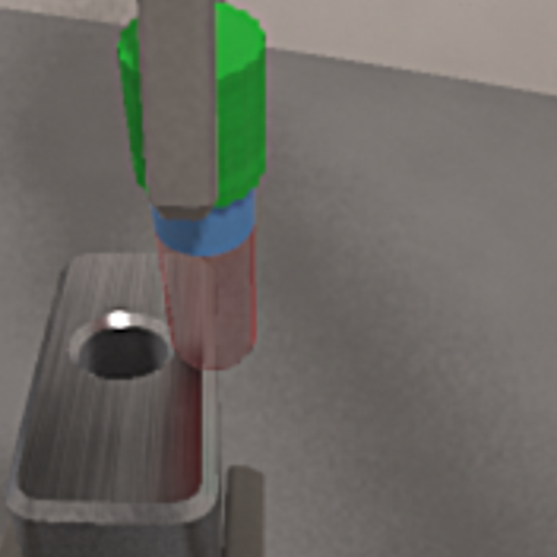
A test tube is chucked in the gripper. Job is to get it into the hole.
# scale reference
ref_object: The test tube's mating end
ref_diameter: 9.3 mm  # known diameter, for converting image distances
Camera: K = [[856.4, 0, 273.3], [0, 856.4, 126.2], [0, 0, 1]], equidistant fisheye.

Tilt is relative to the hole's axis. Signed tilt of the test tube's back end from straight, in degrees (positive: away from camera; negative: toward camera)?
-16°
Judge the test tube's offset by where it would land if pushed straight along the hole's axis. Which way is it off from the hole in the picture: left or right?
Right
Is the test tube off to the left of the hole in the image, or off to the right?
It's off to the right.
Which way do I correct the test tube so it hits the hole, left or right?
left
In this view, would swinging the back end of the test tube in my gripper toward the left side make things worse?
Yes
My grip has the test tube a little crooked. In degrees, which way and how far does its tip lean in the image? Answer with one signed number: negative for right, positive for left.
-3°
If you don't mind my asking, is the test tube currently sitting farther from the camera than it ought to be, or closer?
closer
